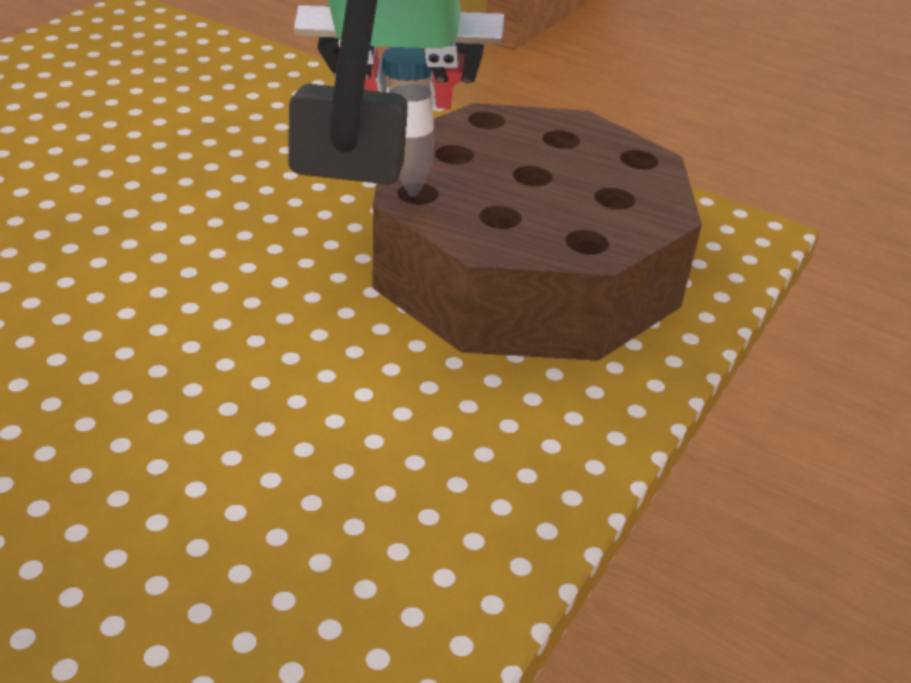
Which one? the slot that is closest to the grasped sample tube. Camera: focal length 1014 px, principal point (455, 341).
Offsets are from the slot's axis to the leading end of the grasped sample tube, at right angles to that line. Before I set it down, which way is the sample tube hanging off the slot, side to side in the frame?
Left

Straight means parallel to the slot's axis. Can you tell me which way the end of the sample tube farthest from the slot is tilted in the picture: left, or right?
Left

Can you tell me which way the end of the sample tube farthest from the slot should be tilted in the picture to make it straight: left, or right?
Right

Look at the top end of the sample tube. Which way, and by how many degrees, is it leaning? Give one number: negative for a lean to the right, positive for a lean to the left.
+3°

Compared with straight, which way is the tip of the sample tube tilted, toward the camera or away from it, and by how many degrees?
Toward the camera, 3°
